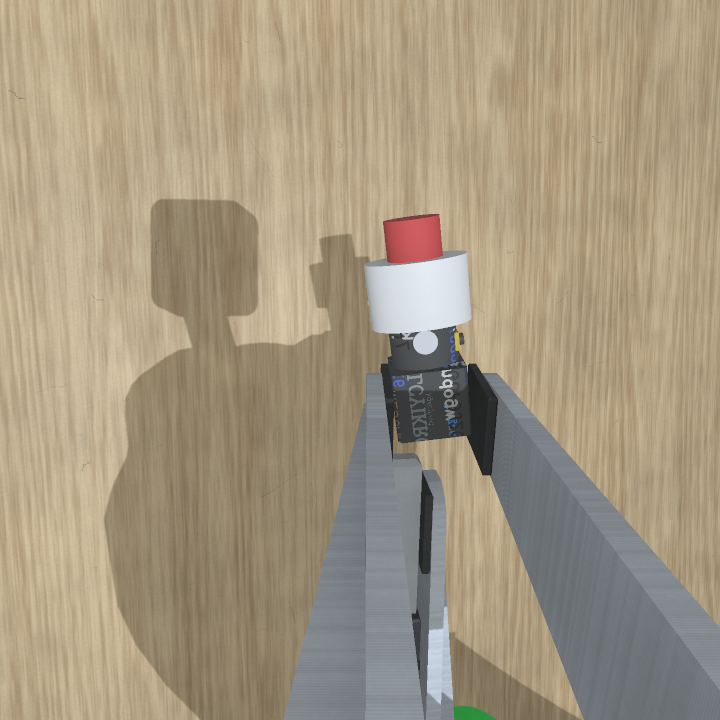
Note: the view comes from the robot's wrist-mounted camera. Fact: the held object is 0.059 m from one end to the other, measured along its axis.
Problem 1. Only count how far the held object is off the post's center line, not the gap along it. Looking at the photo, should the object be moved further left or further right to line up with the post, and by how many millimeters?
Further left, 8 mm
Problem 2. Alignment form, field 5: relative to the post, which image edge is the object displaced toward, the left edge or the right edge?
Right edge
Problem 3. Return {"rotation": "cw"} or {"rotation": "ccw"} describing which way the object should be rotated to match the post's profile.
{"rotation": "ccw"}
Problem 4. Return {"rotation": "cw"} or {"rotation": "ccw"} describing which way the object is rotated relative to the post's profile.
{"rotation": "cw"}
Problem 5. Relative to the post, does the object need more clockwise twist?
No.
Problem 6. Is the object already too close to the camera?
No
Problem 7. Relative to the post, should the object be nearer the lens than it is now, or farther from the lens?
Nearer
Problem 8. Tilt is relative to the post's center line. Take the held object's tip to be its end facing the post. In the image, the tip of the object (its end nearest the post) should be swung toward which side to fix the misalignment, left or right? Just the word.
left
